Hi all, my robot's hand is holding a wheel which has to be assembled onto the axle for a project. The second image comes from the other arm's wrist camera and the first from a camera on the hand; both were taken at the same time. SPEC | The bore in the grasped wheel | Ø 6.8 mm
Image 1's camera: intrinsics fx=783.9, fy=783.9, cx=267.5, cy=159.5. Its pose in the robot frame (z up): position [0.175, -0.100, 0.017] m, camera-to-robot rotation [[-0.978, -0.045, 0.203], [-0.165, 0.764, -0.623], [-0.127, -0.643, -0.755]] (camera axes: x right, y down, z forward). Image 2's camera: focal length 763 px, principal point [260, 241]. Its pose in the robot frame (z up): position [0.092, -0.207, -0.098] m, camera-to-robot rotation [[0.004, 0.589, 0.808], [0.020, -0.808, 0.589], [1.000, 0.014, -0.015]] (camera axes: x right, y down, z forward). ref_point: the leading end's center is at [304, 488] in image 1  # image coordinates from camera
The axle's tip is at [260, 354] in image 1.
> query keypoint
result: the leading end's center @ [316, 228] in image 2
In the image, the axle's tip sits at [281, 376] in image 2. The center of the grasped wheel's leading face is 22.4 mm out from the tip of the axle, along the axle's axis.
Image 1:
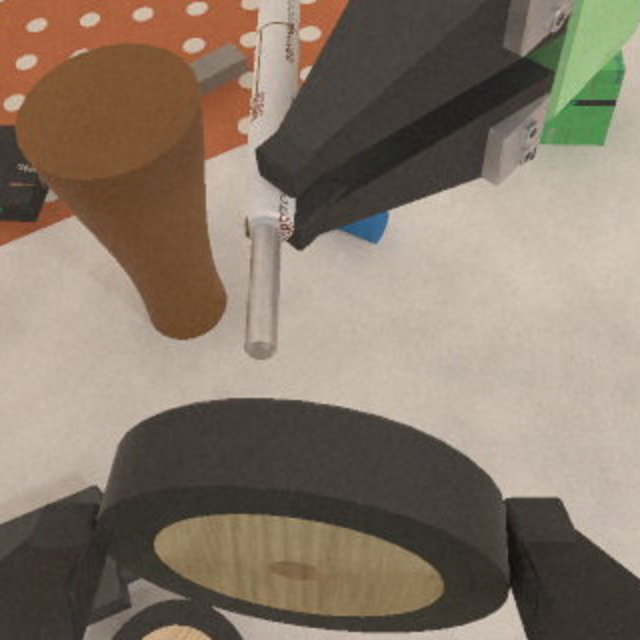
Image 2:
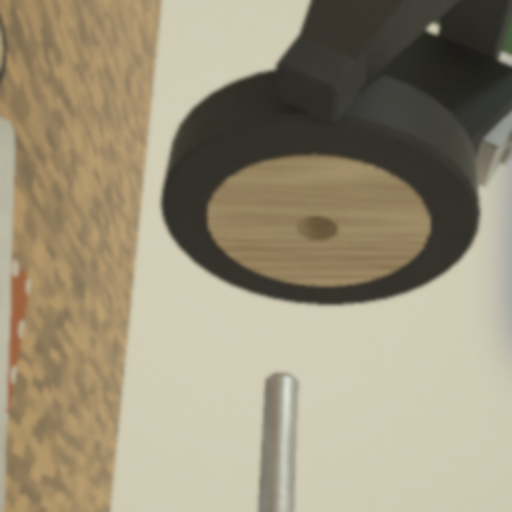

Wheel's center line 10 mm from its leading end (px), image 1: [296, 569]
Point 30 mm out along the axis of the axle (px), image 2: [289, 211]
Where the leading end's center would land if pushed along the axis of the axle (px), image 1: [306, 338]
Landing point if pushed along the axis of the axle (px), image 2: [313, 360]
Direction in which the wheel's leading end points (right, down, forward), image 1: [0.14, -0.72, 0.68]
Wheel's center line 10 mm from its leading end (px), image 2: [319, 180]
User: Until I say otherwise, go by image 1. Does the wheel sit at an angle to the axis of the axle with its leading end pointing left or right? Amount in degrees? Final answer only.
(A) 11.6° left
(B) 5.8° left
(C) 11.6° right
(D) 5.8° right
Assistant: D
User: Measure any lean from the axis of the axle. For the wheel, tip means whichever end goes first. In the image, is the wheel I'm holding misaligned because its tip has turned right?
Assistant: Yes
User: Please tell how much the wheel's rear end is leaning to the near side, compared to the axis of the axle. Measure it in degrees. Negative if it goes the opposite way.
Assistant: 1.5
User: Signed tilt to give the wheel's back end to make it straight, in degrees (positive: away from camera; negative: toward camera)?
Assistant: +1.5°
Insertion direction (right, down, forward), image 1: [0.04, -0.74, 0.67]
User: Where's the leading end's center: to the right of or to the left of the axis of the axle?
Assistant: Right
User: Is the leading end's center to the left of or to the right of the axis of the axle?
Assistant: Right
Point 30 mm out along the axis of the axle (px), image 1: [249, 560]
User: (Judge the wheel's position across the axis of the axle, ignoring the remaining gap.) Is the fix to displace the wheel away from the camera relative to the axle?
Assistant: Yes
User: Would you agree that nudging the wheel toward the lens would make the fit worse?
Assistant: Yes
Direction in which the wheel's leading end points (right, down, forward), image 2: [-0.09, 0.82, -0.56]
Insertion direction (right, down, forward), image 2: [-0.06, 0.88, -0.48]
